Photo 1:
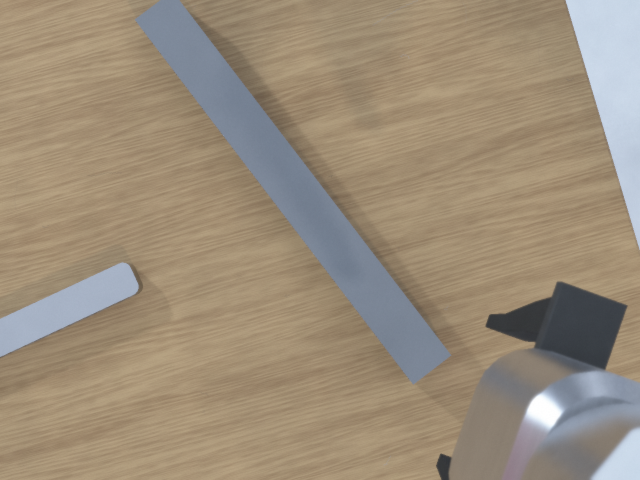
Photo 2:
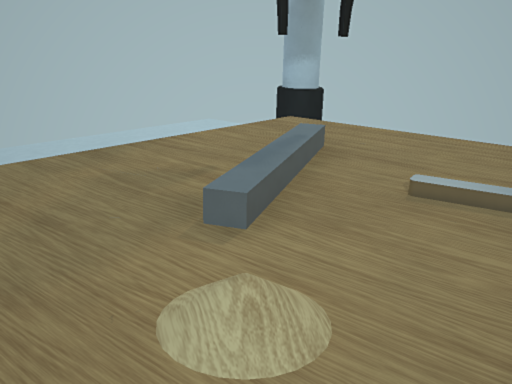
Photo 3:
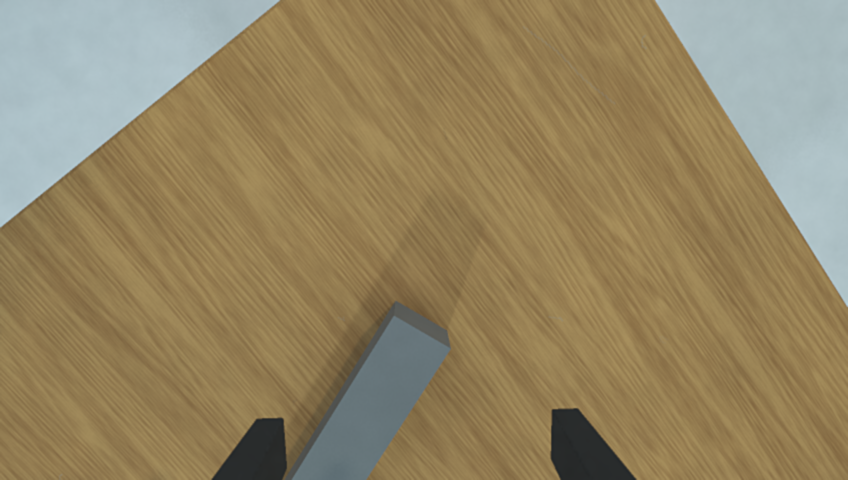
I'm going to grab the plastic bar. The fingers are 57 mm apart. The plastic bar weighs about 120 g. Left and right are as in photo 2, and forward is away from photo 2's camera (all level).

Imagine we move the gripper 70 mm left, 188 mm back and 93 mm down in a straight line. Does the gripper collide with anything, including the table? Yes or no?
Yes
